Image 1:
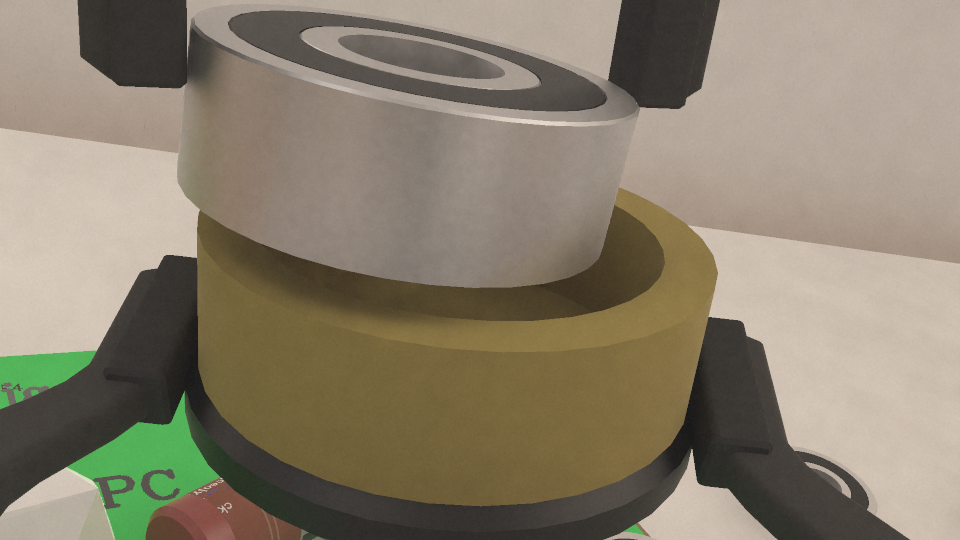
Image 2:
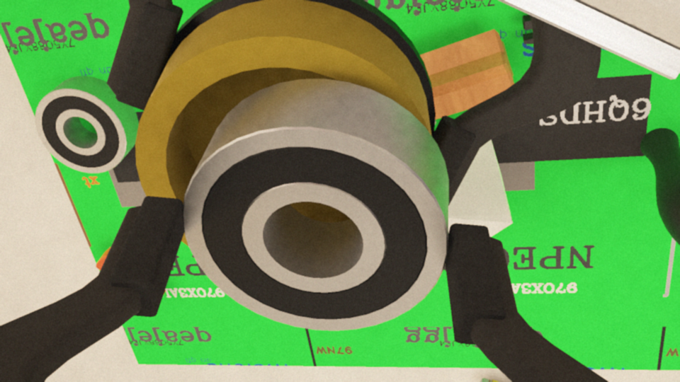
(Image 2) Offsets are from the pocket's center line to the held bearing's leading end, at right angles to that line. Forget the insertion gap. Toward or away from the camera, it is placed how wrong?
Too much toward the camera
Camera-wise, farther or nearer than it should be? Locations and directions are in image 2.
Nearer
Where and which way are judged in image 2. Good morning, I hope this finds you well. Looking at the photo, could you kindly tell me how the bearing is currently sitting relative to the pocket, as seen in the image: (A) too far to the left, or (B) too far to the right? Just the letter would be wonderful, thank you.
B
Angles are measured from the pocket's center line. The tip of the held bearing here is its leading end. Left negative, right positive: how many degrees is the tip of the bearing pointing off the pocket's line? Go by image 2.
5.7°
